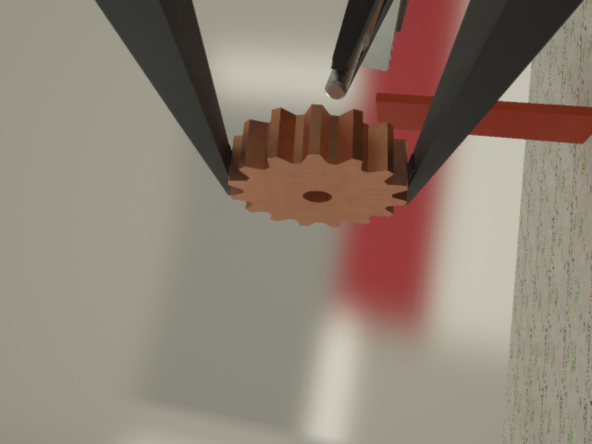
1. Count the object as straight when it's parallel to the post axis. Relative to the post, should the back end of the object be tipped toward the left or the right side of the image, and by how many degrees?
Toward the left side, 15 degrees

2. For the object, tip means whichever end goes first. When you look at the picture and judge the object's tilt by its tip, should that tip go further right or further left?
The tip should go further right.

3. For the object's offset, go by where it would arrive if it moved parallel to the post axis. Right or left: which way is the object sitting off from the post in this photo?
right

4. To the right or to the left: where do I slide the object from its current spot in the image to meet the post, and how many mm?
To the left, 2.3 mm

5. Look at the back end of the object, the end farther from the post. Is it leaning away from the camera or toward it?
Away

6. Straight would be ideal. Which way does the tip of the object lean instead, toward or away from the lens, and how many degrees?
Toward the lens, 17°

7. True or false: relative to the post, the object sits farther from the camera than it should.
True

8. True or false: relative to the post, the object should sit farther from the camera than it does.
False

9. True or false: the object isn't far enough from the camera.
False
